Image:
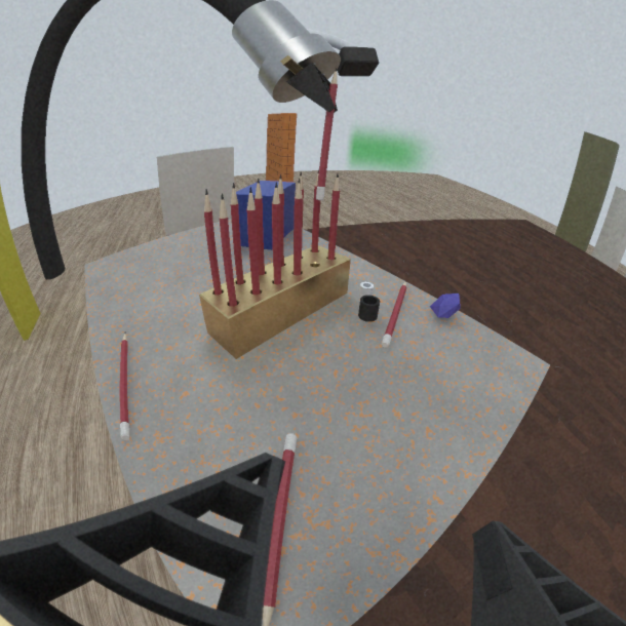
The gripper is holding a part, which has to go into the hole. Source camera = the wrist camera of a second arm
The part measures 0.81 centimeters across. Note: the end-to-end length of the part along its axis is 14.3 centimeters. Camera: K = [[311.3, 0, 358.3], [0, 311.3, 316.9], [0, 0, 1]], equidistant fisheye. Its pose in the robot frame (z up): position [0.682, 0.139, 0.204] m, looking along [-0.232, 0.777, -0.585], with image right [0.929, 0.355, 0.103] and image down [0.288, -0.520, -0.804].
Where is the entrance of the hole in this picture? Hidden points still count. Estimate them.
(315, 264)
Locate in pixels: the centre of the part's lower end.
(319, 200)
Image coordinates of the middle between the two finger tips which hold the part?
(333, 111)
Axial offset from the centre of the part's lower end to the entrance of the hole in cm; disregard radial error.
7.19 cm
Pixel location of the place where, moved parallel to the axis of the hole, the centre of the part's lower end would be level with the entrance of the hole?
(316, 261)
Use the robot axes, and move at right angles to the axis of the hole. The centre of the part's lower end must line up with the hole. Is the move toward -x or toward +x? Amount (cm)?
+x, 0.17 cm
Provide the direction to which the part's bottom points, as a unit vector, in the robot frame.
[0.04, -0.16, -0.99]
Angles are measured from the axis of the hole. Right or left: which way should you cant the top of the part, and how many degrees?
Left, 2 degrees
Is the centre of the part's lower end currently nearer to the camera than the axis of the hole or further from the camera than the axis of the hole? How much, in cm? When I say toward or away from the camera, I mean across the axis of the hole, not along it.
Unclear from this view: probably between 0.20 cm nearer and 0.90 cm further. A closer look or another angle would help.
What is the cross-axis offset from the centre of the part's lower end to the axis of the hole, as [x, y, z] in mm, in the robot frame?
[1.7, -7.1, 0.0]
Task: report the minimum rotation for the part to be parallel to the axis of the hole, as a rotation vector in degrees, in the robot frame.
[9, 2, 0]
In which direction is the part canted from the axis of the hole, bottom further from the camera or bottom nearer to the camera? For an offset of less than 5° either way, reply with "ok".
Nearer
